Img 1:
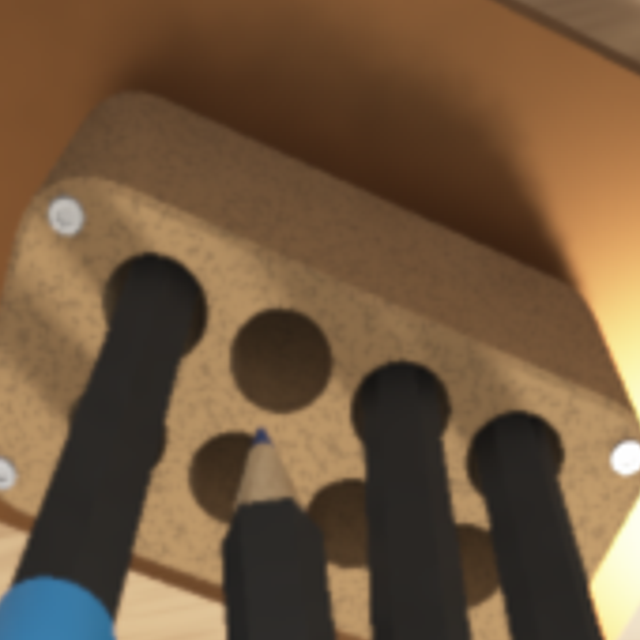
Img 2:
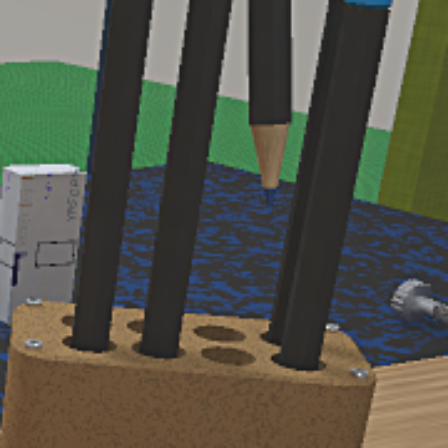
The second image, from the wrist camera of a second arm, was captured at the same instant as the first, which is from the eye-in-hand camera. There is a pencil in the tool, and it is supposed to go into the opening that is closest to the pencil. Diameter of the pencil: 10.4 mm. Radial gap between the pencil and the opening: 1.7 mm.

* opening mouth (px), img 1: [280, 362]
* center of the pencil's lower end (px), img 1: [261, 431]
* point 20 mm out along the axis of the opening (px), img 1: [275, 418]
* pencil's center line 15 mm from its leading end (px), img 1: [269, 513]
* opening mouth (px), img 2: [228, 355]
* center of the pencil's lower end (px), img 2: [270, 208]
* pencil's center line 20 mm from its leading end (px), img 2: [270, 120]
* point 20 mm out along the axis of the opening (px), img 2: [241, 279]
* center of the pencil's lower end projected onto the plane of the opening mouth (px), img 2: [242, 363]
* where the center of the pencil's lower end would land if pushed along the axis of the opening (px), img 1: [273, 316]
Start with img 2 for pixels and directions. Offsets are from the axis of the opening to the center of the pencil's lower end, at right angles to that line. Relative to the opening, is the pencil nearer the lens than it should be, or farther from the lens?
Nearer
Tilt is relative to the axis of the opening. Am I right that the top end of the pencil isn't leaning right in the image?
Yes
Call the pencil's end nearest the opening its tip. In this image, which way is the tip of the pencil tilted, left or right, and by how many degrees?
Right, 10.2 degrees
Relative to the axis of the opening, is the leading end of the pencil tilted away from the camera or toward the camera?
toward
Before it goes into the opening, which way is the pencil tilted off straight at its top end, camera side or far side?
Far side
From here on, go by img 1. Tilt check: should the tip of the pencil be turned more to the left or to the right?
right
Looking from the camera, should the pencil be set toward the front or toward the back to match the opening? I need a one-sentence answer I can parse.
It should be set toward the back.
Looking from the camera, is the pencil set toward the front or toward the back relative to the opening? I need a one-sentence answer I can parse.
It is set toward the front.
